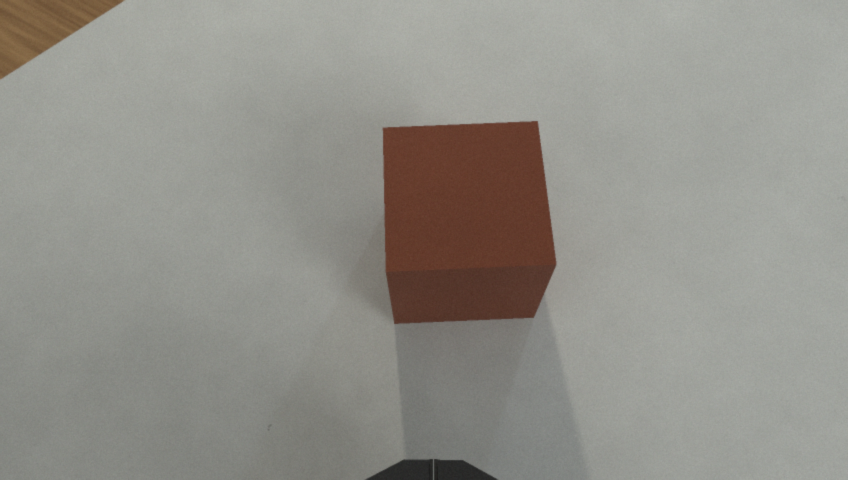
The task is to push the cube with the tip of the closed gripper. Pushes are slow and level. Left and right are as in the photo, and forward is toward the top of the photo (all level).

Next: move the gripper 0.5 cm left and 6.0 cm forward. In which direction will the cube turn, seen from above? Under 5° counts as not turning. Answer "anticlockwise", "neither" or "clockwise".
clockwise
